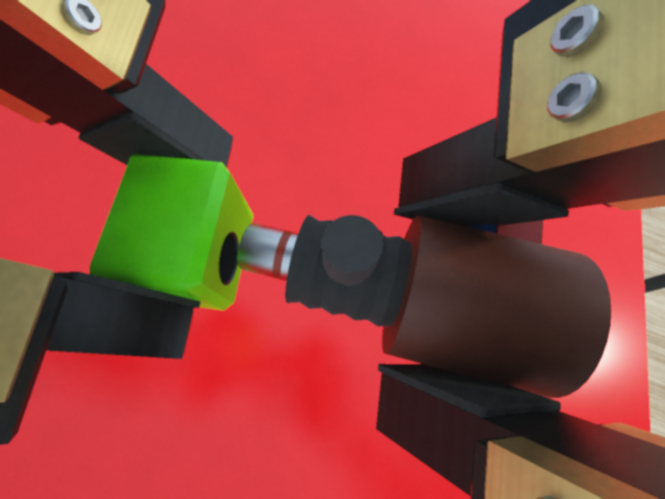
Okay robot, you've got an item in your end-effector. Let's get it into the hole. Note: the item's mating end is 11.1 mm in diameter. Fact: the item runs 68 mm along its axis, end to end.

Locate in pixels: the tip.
[247, 245]
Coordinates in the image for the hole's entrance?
[229, 258]
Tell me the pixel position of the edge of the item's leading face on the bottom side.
[241, 268]
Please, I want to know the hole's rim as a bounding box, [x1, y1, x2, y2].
[219, 233, 238, 283]
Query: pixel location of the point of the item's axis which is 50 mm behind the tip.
[468, 300]
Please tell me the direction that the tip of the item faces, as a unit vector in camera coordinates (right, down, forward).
[-0.97, -0.24, 0.08]
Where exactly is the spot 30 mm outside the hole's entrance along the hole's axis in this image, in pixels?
[354, 273]
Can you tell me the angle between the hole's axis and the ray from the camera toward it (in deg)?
70°
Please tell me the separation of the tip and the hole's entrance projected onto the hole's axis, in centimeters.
0.5 cm
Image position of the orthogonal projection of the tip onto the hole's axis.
[251, 261]
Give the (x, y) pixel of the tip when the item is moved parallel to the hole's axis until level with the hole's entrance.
[224, 243]
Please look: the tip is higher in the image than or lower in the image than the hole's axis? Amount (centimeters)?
Higher, 0.3 cm
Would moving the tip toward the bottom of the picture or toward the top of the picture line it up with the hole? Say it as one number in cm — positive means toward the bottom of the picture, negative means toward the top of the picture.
0.3
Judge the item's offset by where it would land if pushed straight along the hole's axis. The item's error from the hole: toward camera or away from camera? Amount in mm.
Toward camera, 4 mm.
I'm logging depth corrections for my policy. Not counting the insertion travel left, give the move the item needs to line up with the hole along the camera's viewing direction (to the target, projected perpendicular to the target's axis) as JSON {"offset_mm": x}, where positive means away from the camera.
{"offset_mm": 4}
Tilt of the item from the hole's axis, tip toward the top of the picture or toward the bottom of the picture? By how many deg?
Up, 7°
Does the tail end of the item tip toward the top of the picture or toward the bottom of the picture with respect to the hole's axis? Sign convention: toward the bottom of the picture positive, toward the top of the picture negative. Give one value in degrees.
7
